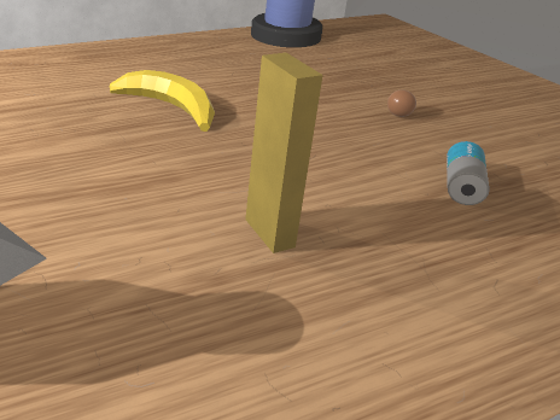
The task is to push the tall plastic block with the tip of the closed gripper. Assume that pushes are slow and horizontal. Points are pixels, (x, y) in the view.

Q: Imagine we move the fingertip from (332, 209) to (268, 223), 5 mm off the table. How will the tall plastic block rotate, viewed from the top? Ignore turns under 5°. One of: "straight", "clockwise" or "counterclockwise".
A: counterclockwise
